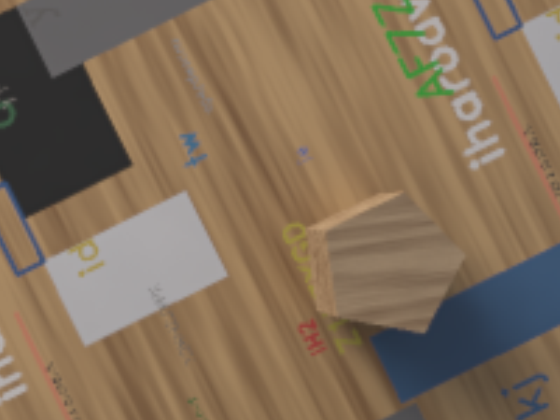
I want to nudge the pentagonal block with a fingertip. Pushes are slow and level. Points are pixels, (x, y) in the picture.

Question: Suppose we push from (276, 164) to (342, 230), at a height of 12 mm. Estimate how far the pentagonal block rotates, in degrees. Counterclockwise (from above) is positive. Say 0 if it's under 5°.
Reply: 0
